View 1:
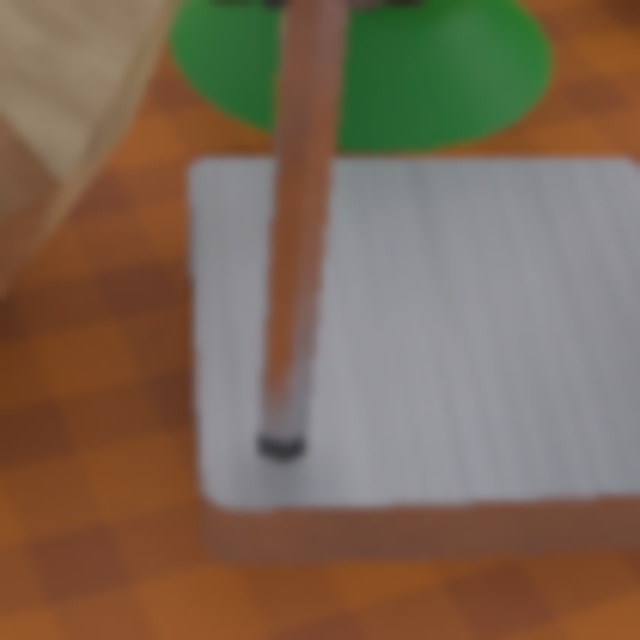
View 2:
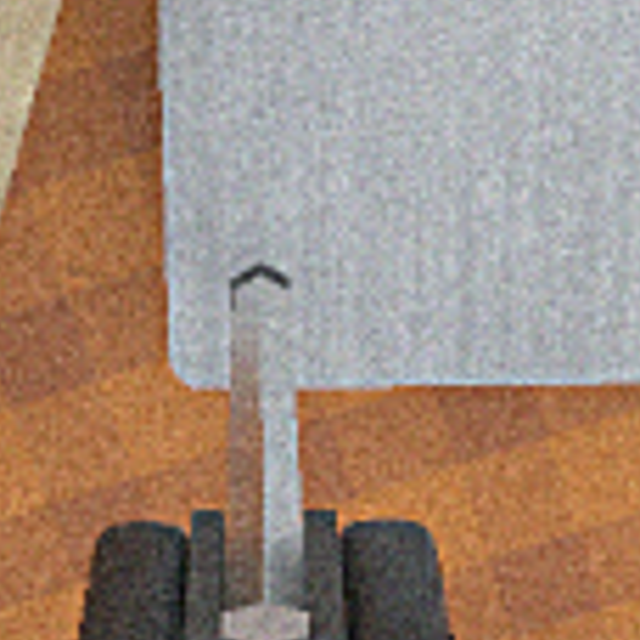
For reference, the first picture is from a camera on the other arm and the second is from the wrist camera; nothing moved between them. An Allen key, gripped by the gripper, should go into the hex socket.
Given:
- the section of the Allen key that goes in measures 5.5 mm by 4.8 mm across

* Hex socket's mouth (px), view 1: (281, 443)
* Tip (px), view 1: (283, 424)
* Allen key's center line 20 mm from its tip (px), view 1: (294, 269)
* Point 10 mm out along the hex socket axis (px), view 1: (287, 371)
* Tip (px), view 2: (260, 305)
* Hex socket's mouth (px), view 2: (260, 295)
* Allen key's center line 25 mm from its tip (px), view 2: (262, 415)
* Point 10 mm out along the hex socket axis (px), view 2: (261, 334)
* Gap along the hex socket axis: 2.7 mm
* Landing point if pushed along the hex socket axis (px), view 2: (260, 295)
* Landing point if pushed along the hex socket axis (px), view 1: (281, 443)
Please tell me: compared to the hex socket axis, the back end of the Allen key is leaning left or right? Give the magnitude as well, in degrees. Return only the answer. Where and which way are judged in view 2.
0 degrees
